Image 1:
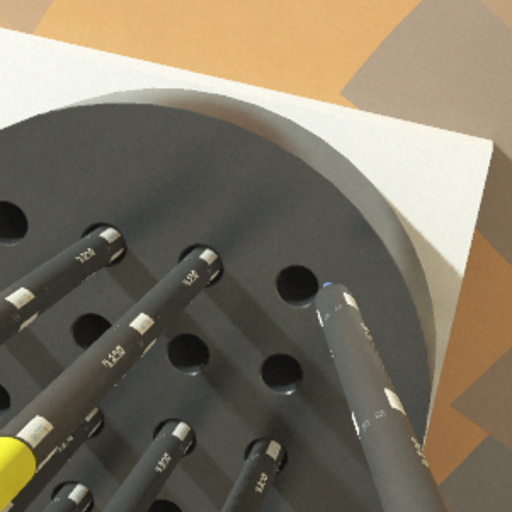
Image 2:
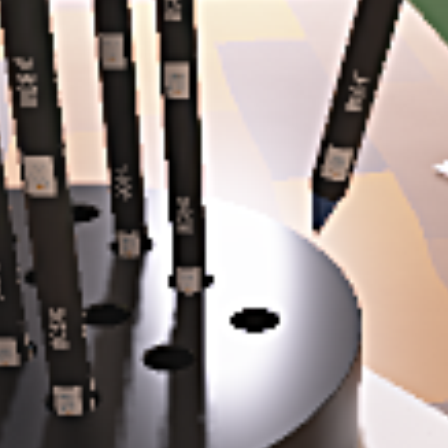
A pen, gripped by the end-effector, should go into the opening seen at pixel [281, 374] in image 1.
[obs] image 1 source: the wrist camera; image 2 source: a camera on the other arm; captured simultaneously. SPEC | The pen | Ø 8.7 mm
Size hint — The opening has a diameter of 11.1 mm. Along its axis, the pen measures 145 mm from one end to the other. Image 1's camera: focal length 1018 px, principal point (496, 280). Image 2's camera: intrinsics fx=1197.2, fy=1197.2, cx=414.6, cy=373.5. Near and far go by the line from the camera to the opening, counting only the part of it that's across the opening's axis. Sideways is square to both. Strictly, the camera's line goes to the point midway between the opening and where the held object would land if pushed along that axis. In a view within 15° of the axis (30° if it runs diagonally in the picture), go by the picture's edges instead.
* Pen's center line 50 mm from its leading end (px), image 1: (358, 364)
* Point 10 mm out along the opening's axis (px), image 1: (273, 388)
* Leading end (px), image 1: (326, 283)
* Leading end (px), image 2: (315, 235)
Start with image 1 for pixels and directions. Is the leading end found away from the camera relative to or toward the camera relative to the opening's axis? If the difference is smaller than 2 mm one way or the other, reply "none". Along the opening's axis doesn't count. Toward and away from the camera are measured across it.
Toward
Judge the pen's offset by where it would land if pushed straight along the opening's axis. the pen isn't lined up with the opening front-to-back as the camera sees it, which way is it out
forward, toward the camera
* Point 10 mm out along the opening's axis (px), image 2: (166, 319)
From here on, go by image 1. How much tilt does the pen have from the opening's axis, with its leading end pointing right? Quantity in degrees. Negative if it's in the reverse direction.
-15
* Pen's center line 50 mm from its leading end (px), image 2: (368, 45)
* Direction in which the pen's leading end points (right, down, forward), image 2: [-0.27, 0.70, 0.66]
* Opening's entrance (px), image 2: (169, 357)
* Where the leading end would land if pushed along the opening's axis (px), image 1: (340, 256)
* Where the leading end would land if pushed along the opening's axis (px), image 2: (314, 320)
